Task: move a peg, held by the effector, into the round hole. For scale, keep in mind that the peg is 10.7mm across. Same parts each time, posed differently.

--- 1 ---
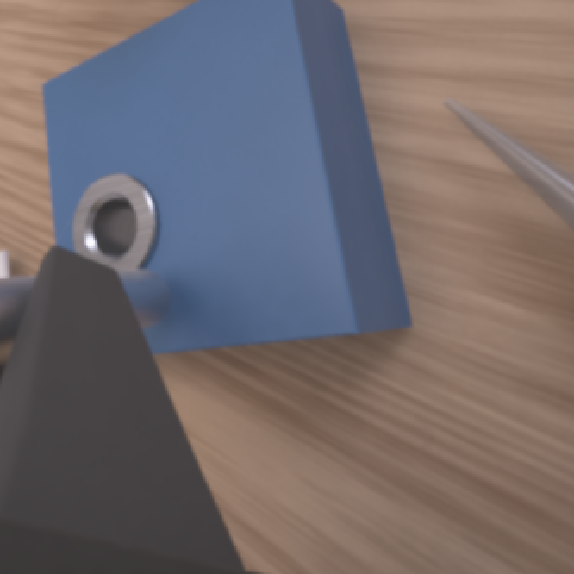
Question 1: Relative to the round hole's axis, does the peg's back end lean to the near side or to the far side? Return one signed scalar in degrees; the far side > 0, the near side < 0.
-16

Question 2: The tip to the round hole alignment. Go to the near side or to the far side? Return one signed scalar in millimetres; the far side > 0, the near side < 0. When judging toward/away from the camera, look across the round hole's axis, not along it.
13.4
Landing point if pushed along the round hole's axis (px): (157,297)

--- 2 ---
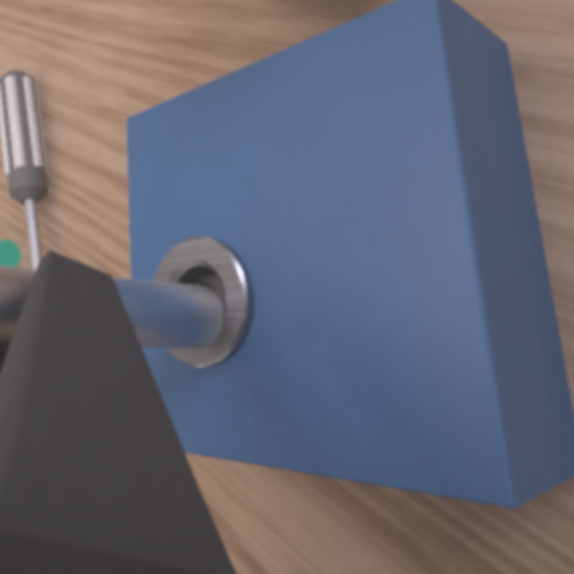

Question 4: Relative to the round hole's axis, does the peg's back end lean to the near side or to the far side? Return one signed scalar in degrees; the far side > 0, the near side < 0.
-3

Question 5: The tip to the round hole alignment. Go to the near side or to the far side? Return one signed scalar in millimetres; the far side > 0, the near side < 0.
2.1
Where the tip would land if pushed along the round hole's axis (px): (202,316)

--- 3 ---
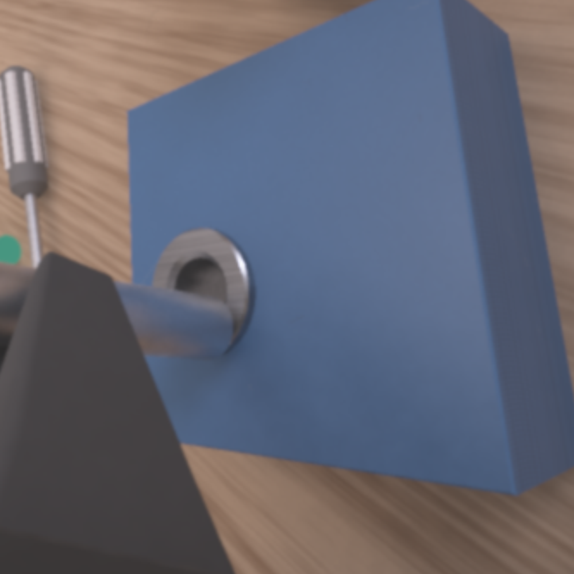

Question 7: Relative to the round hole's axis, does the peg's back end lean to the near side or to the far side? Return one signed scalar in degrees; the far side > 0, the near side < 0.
1

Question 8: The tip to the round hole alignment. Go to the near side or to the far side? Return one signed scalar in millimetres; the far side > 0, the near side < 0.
4.3
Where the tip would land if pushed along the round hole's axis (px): (213,328)

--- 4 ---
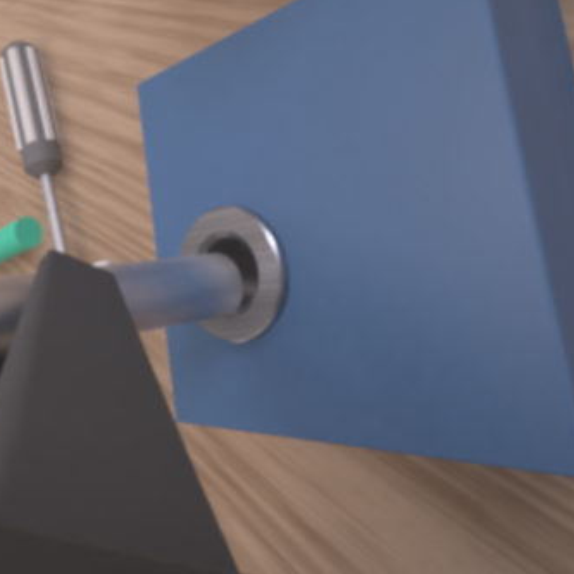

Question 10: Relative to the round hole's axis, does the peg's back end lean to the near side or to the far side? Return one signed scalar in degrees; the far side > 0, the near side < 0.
3

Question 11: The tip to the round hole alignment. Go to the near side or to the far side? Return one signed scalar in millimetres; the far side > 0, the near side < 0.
-0.6
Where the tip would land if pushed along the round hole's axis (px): (223,284)

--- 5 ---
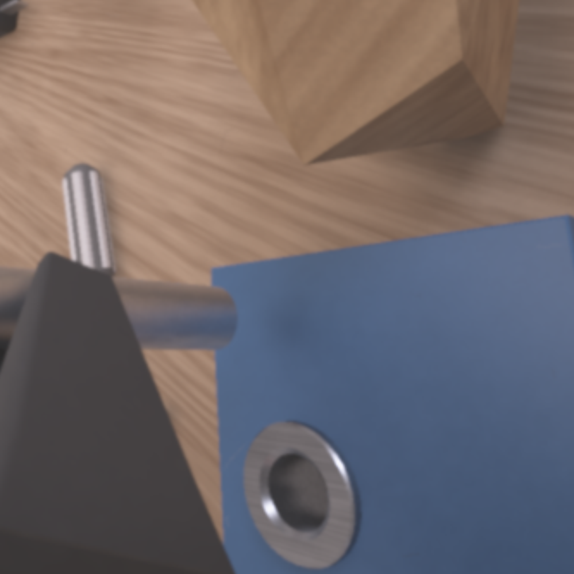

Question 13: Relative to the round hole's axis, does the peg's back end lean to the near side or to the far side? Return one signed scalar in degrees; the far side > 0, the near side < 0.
-1
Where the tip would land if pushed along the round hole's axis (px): (275,319)

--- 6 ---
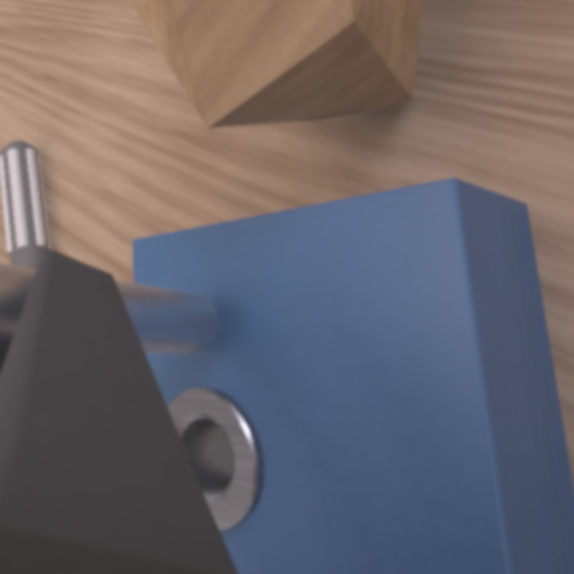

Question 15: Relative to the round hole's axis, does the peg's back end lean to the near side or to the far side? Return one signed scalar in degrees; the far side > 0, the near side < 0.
-6
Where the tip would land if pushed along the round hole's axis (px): (207,323)

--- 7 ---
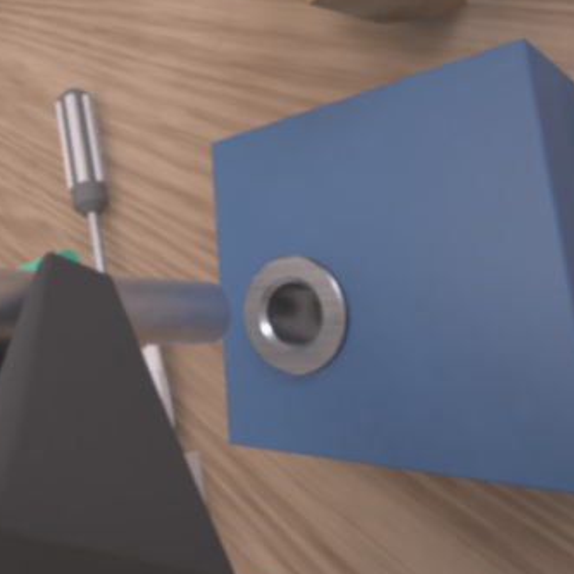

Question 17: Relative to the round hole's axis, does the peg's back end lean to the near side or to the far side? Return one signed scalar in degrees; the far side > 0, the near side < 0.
0

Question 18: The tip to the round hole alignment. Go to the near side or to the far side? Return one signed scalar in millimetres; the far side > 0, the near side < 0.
0.0
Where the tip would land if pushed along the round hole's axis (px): (289,313)

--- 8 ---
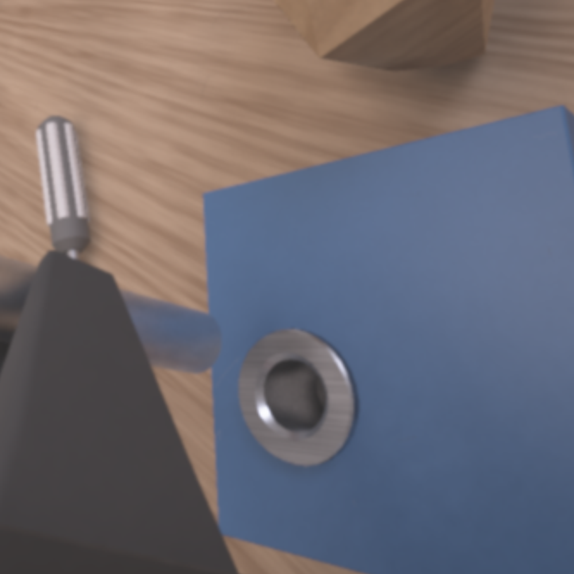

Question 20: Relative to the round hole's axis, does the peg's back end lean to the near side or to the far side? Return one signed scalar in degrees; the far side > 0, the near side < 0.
-2

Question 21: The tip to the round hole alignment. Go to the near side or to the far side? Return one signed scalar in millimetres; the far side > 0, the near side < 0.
-7.0
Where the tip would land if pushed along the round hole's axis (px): (251,341)
